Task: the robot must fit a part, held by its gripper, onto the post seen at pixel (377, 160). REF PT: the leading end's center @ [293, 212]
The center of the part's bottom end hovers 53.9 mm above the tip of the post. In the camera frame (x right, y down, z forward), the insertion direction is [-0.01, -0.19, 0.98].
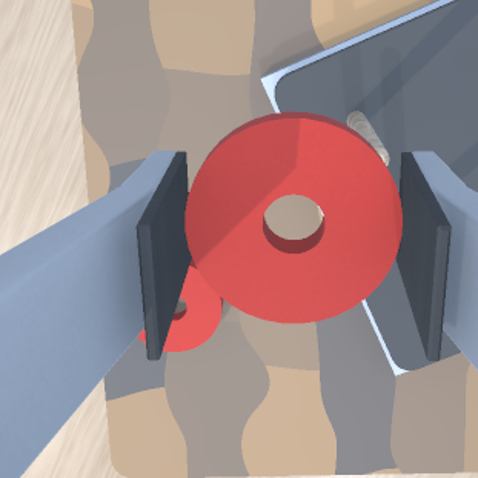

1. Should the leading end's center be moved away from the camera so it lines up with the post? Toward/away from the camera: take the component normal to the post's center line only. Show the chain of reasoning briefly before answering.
Leading end at [293, 212], post at [377, 160]
Gap along the axis ≈ 53.9 mm
Pushed straight on, it lands at [292, 144]
Its miss has a component of 38.6 px towards the camera
Scale that way ≈ 3.27 px/mm
Offset = 38.6 / 3.27 = 11.8 mm
Answer: yes
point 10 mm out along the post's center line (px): [382, 170]
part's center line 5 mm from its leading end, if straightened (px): [294, 221]
